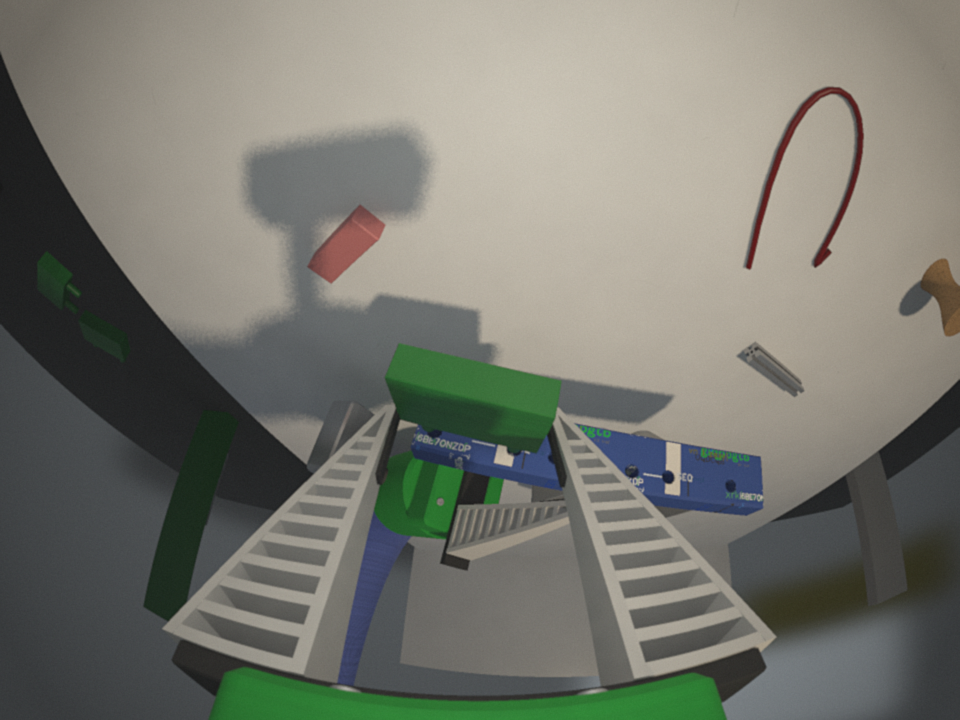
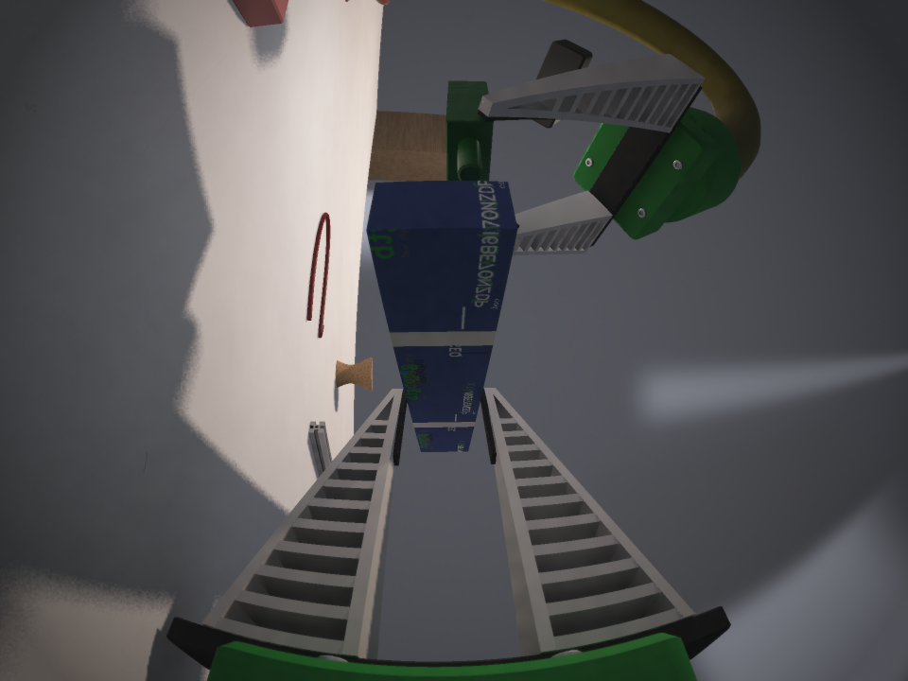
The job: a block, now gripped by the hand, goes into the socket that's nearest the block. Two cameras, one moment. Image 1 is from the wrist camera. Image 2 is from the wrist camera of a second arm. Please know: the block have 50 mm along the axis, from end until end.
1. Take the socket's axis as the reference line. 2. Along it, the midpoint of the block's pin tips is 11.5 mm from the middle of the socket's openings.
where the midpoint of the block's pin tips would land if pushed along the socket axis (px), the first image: (470, 445)
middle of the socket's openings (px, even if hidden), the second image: (459, 257)
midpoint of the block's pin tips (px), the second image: (468, 226)
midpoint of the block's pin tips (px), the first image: (471, 435)

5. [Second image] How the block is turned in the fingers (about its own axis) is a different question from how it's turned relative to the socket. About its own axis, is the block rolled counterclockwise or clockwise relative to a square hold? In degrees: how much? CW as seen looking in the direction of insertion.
14° clockwise

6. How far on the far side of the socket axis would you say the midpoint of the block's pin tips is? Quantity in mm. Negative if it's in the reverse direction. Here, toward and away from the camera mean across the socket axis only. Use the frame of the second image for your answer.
-0.5

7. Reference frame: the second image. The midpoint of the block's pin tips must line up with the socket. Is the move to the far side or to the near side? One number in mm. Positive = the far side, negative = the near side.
+0.5
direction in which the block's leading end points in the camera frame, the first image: [-0.03, 0.51, 0.86]
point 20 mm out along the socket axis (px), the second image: (457, 209)

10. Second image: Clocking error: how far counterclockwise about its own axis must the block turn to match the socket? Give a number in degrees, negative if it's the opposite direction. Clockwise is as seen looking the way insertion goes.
+1
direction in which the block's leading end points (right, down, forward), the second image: [-0.01, 0.86, -0.51]
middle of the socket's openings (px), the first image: (474, 440)
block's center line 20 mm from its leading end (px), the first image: (471, 417)
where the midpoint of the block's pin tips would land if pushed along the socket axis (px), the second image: (470, 255)
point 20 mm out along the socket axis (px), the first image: (474, 421)

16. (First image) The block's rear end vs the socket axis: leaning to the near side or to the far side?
near side

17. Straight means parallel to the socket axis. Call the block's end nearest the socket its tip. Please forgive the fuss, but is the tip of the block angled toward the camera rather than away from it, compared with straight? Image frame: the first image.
No
